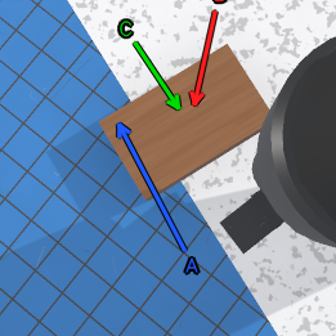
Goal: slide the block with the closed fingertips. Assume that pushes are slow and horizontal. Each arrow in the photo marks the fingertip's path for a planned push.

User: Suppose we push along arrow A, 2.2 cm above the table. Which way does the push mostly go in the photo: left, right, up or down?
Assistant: up

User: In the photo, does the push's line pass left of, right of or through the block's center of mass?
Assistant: Left of it

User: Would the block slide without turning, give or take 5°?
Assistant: No
